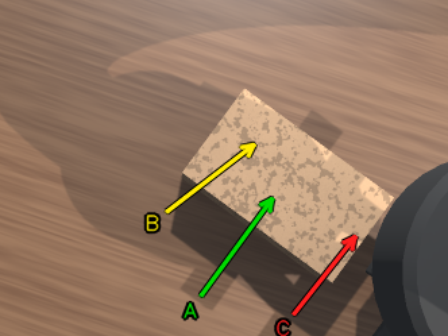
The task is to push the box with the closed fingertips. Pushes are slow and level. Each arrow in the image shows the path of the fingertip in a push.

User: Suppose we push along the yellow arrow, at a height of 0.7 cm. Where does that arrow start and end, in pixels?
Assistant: From (167, 211) to (253, 144)

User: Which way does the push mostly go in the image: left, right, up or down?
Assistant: right

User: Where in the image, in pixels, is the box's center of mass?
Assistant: (284, 187)

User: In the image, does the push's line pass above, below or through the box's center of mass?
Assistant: Above it

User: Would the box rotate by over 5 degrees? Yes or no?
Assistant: Yes
